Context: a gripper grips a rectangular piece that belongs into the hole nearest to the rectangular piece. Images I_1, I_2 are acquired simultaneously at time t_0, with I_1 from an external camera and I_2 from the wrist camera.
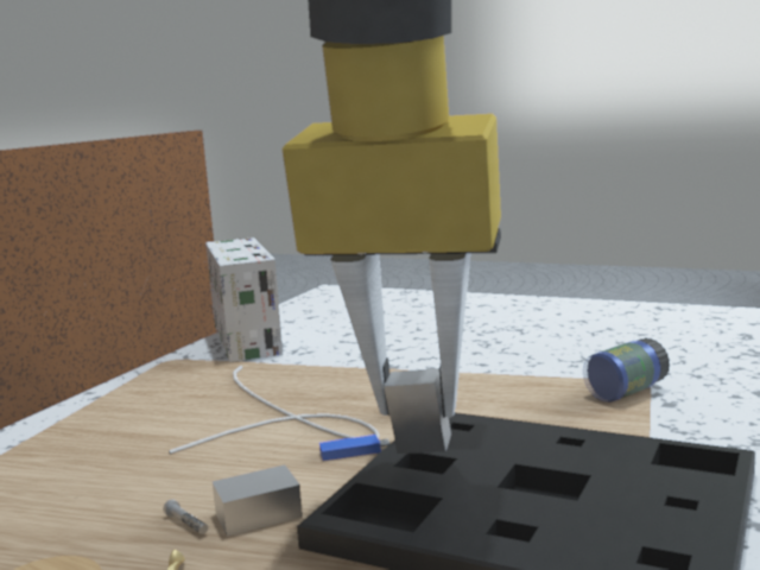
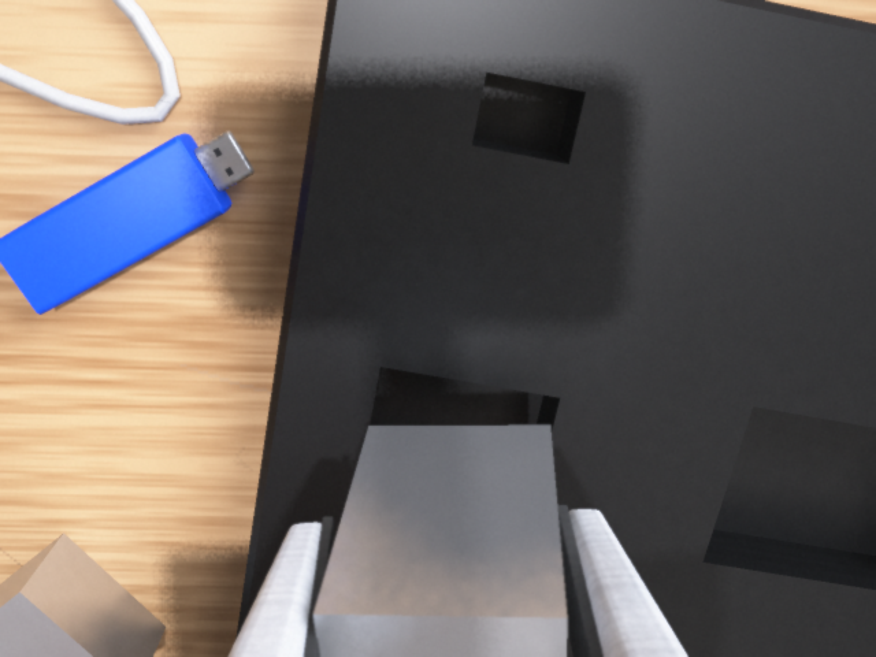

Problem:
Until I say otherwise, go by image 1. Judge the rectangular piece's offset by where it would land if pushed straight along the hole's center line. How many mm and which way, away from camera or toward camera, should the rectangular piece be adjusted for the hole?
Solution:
0.9 mm away from the camera.

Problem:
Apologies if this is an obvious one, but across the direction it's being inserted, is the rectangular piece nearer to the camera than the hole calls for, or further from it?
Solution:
nearer

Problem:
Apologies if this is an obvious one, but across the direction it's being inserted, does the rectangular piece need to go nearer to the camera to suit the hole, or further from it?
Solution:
further

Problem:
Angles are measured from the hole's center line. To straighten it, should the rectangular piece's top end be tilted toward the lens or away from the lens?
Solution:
Away from the lens, 4.4 degrees.

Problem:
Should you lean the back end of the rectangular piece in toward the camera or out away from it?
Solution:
away

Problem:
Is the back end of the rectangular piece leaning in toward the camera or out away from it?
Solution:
toward

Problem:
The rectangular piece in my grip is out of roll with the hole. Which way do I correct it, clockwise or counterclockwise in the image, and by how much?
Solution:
Clockwise, by 13.5°.

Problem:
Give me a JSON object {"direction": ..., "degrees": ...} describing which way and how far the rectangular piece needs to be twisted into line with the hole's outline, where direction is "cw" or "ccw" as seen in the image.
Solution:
{"direction": "cw", "degrees": 13.5}

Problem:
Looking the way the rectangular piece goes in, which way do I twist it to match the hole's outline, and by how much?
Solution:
Clockwise, 13.5°

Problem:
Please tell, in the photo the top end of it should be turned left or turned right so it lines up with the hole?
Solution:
right

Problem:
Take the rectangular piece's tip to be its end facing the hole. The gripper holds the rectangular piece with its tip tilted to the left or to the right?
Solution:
The tip is tilted to the right.

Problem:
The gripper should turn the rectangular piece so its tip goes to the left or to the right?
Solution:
So the tip goes to the left.
